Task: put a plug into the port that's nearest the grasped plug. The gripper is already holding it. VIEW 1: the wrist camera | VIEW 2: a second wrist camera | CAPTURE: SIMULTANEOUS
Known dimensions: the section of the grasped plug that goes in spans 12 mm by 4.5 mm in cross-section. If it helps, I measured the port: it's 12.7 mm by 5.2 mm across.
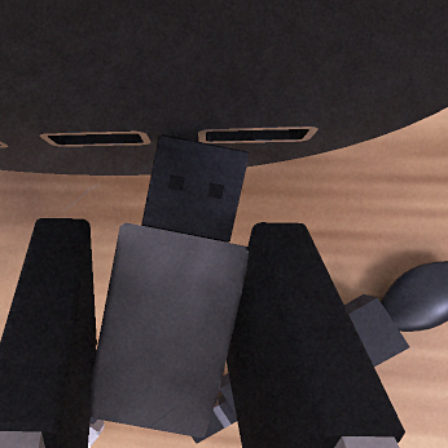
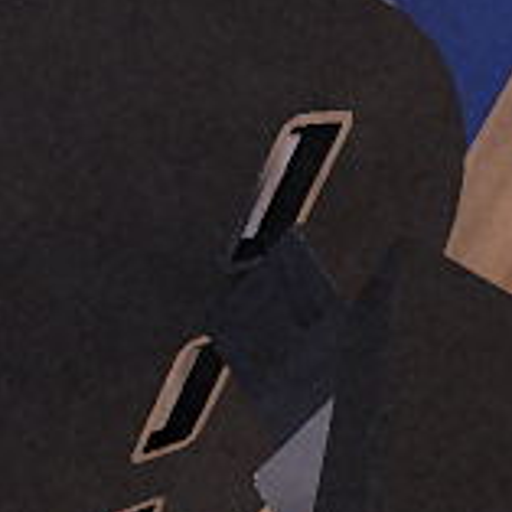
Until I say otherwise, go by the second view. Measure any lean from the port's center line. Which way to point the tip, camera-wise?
Away from the camera.
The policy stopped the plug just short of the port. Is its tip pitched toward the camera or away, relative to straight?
Its tip is pitched toward the camera.
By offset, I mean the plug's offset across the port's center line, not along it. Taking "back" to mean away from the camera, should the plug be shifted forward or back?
forward
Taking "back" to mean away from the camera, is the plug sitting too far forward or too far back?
too far back
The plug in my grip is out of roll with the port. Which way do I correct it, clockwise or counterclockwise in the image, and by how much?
Counterclockwise, by 10°.
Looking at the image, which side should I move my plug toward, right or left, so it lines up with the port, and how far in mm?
Right, 5.2 mm
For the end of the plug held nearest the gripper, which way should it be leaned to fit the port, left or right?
right
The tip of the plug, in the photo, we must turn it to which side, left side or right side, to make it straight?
left
